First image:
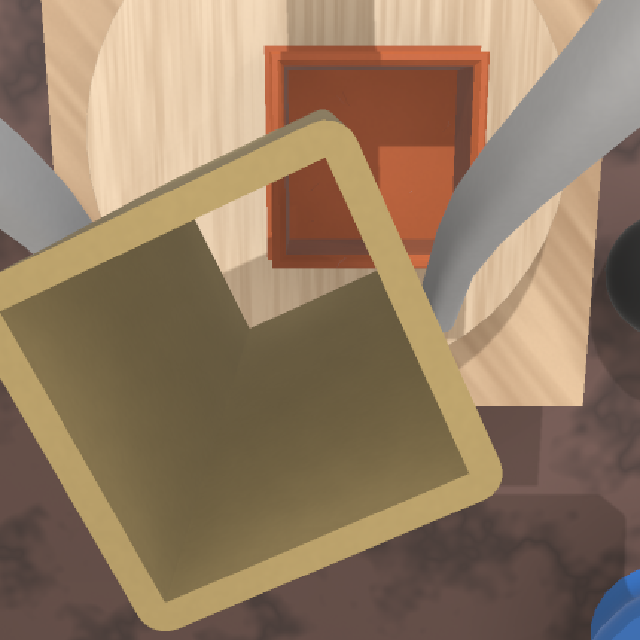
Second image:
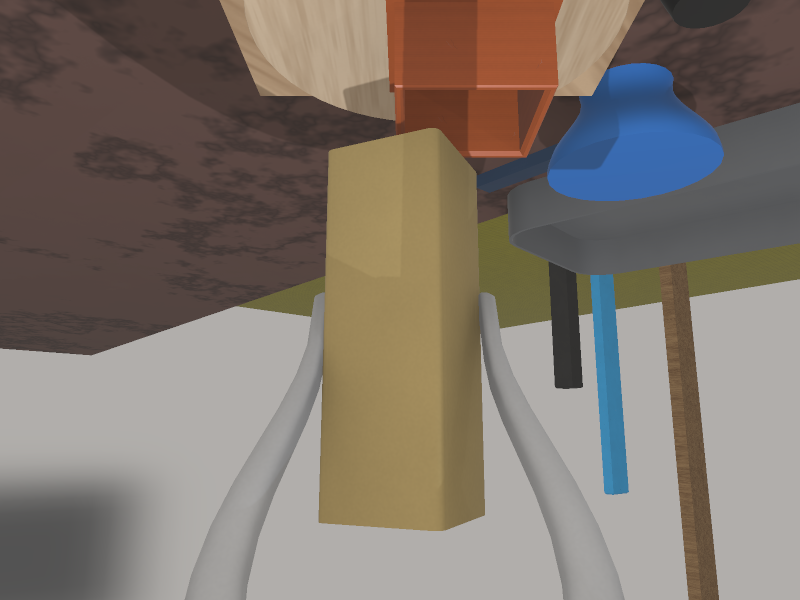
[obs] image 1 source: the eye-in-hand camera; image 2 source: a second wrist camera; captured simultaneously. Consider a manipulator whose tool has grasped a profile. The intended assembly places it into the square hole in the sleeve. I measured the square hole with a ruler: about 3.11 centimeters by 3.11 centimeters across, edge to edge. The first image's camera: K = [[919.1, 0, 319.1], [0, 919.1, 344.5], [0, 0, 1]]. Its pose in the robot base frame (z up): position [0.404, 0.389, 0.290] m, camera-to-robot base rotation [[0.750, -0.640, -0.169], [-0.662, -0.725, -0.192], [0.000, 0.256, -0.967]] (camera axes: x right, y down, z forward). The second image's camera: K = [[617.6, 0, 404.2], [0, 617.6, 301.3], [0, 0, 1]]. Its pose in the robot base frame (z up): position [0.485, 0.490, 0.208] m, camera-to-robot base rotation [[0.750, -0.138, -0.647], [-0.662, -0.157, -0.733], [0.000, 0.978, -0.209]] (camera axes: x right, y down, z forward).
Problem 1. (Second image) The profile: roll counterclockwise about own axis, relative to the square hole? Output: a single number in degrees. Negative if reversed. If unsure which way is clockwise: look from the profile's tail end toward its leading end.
25.0
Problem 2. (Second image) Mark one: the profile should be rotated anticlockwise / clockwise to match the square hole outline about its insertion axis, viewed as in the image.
clockwise
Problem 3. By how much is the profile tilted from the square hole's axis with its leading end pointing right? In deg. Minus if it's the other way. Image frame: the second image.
0.0
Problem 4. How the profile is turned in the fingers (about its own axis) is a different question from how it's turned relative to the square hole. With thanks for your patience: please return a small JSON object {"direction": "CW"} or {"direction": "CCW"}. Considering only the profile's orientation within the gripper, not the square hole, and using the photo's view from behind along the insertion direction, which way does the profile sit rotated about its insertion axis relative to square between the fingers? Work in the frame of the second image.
{"direction": "CCW"}
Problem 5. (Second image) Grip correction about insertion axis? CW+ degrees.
+25.0°
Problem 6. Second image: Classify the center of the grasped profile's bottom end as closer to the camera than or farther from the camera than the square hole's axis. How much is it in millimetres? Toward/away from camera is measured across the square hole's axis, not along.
farther, 9.5 mm
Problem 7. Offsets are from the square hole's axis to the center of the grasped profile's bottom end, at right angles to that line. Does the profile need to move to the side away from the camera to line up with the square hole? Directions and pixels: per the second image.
No
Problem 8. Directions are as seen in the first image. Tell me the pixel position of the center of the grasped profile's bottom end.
[284, 229]
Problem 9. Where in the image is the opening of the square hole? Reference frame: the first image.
[378, 163]
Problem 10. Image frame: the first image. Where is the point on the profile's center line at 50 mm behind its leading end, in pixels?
[268, 290]
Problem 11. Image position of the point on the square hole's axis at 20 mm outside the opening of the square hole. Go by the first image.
[386, 172]
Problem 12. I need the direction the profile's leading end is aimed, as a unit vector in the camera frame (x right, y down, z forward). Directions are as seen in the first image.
[0.00, -0.26, 0.97]
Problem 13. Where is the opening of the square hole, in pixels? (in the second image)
[468, 126]
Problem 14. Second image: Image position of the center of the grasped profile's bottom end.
[405, 163]
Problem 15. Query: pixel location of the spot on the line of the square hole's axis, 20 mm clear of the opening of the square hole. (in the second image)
[470, 203]
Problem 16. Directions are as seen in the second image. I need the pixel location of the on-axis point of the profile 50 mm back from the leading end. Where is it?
[405, 354]
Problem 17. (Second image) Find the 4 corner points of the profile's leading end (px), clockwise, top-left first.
[325, 151], [437, 126], [478, 174], [380, 192]
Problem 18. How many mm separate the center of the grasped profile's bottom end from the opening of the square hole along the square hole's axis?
5.0 mm
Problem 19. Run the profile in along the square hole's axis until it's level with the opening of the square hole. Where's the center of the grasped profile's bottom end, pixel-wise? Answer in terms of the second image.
[405, 145]
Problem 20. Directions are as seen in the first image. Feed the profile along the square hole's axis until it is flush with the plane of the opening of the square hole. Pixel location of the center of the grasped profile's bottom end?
[285, 225]
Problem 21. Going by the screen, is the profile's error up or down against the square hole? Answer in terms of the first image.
The error is down on the screen.
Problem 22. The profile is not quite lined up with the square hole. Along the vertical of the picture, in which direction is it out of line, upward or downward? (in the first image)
Downward
